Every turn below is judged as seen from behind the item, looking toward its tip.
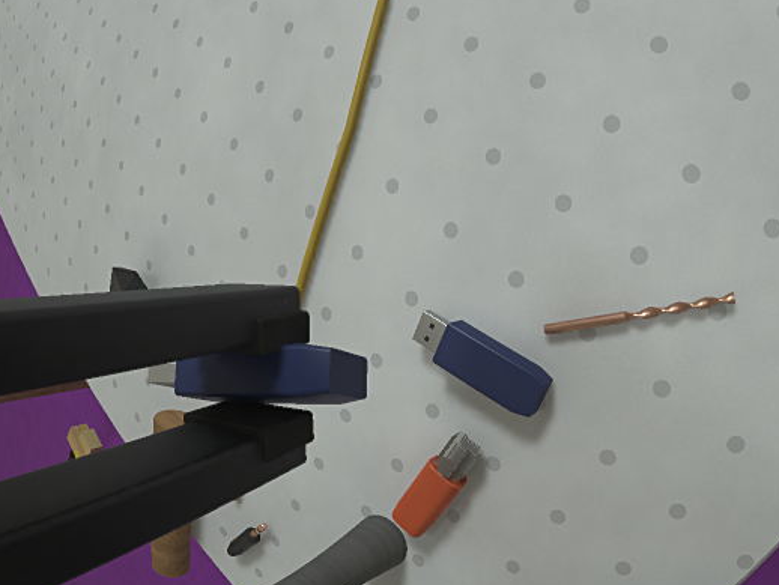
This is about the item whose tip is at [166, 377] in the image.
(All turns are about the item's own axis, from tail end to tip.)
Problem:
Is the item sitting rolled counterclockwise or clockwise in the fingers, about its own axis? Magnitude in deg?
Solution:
Clockwise, 17 deg
